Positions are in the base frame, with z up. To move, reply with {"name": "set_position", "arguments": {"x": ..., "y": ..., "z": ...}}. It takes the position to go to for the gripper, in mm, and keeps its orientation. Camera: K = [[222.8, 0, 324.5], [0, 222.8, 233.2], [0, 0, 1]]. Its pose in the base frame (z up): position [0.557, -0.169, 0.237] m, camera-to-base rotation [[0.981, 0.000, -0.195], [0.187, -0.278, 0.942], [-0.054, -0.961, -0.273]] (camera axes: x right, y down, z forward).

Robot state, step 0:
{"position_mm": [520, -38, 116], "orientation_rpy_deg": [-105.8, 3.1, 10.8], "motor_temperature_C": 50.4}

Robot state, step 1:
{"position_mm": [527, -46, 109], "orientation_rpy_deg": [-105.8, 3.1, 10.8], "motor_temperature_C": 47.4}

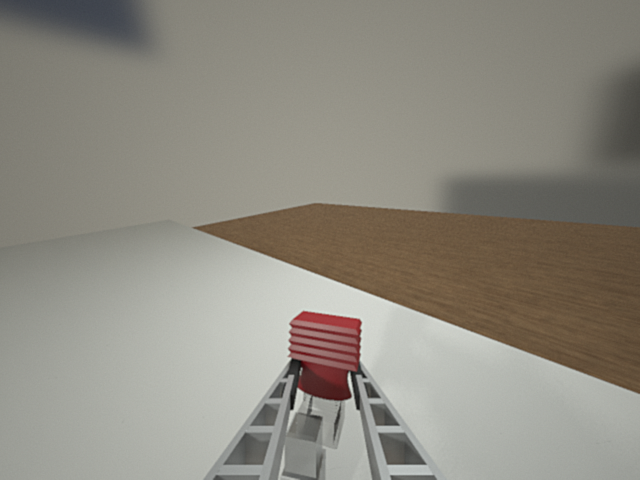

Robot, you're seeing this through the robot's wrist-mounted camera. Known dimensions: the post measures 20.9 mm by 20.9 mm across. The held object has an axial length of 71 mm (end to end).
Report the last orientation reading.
[-105.8, 3.1, 10.8]
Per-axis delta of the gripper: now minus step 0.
[7, -8, -7]
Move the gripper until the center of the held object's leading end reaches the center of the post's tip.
{"name": "set_position", "arguments": {"x": 515, "y": -45, "z": 108}}
